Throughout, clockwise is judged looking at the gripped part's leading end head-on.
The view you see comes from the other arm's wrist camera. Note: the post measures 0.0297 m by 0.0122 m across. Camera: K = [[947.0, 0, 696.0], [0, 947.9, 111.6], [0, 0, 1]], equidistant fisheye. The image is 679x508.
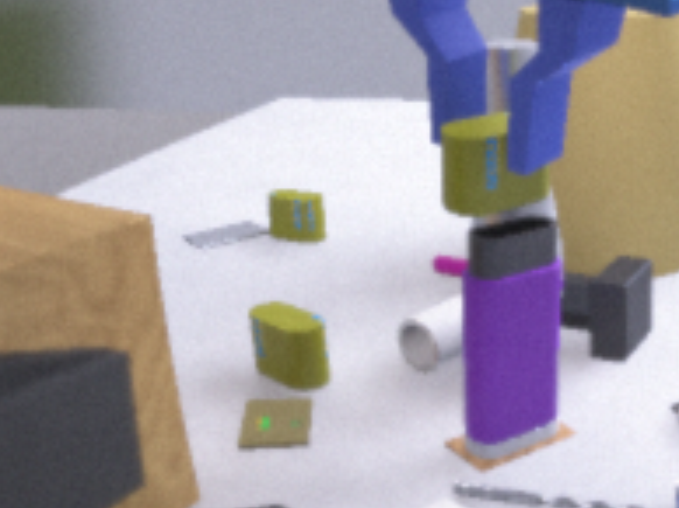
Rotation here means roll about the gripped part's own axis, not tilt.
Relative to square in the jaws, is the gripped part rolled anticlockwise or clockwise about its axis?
Anticlockwise
